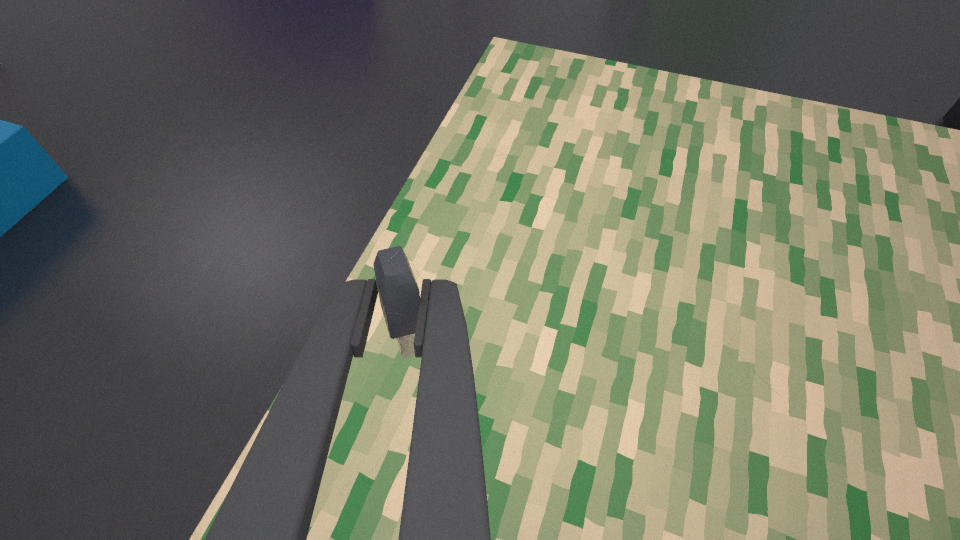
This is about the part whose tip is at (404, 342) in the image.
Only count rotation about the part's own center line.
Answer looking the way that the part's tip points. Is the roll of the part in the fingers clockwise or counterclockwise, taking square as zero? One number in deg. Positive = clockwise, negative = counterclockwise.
-20
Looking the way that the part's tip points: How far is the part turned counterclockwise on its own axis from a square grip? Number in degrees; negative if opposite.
20
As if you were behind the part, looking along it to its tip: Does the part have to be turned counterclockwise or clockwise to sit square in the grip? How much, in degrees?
20° clockwise
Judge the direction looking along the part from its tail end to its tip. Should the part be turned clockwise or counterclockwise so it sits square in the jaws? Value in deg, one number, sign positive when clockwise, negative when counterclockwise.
20
